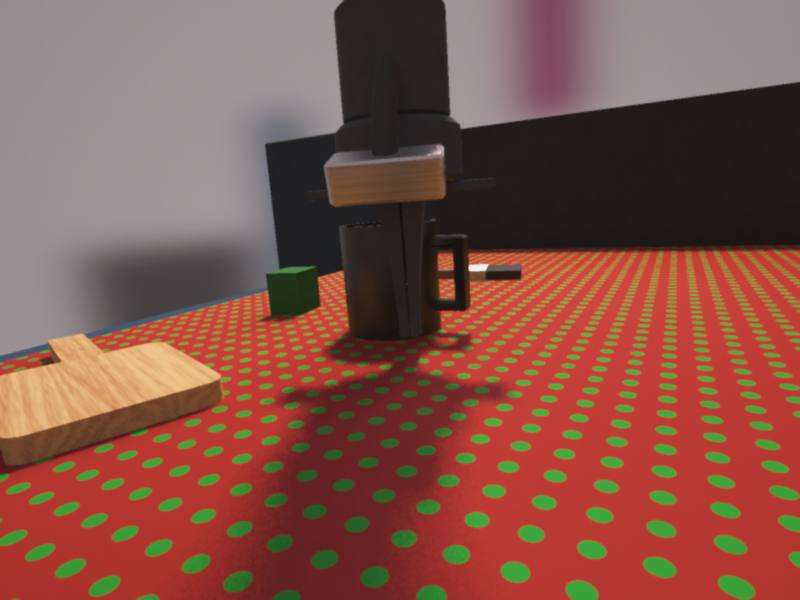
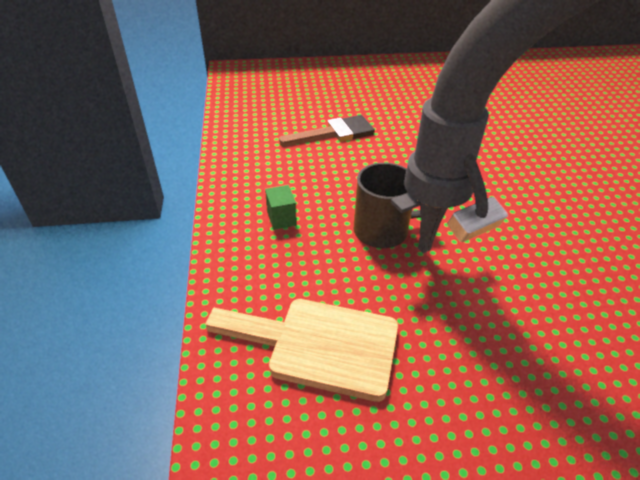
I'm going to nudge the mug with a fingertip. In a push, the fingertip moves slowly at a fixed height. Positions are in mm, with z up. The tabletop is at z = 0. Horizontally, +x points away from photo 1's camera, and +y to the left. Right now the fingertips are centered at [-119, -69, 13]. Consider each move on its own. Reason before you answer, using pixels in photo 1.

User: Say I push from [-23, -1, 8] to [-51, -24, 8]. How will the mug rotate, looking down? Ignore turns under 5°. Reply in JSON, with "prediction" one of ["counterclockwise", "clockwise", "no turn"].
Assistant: Center of mass: [398, 284]
Path: [334, 317] to [356, 323]
Looking along the push, its line passes 33 mm right of the center of mass.
Pushing on the right turns it counterclockwise.
Answer: {"prediction": "counterclockwise"}

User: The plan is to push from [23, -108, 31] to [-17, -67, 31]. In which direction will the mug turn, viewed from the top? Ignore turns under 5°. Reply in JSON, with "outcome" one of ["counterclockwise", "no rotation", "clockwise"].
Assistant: Center of mass: [398, 284]
Path: [445, 277] to [404, 287]
Looking along the push, its line passes 16 mm right of the center of mass.
Pushing on the right turns it counterclockwise.
Answer: {"outcome": "counterclockwise"}

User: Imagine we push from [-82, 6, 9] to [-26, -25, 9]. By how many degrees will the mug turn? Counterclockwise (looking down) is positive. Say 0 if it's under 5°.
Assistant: Center of mass: [398, 284]
Path: [316, 334] to [360, 315]
Looking along the push, its line passes 42 mm left of the center of mass.
Pushing on the left turns it clockwise.
Answer: -39

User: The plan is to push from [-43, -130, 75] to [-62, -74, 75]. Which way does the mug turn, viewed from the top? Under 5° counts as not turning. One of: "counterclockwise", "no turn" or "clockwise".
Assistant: Center of mass: [398, 284]
Path: [475, 236] to [410, 243]
Looking along the push, its line passes 20 mm left of the center of mass.
Pushing on the left turns it clockwise.
Answer: clockwise

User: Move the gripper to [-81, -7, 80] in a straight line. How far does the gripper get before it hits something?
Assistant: Path of the gripper's tip: [410, 335] to [324, 244]
Height above the table: 13 mm to 80 mm
Nothing is in the way.
Answer: All the way

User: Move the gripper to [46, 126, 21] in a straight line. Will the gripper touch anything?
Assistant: Path of the gripper's tip: [410, 335] to [222, 298]
Height above the table: 13 mm to 21 mm
After 42 mm, a finger hits the mug at [380, 225].
Answer: Yes
